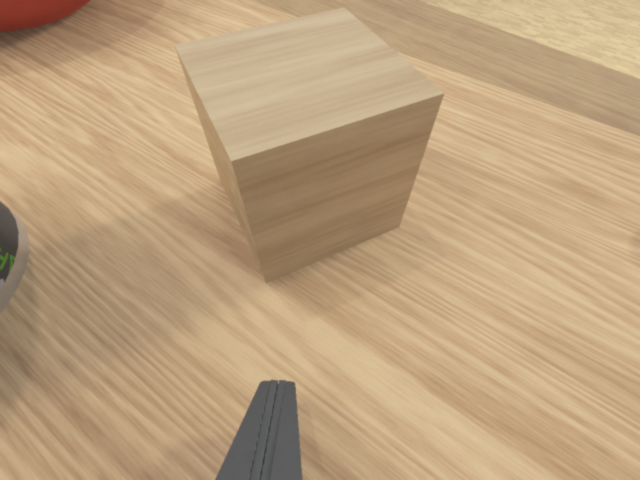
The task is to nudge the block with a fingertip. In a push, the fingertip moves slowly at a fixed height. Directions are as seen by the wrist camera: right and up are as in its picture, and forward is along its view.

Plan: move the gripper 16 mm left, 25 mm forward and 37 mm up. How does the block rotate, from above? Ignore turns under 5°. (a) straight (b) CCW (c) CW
a

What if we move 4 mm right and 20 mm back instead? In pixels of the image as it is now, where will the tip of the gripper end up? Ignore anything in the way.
(287, 437)

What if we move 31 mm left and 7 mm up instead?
(151, 360)
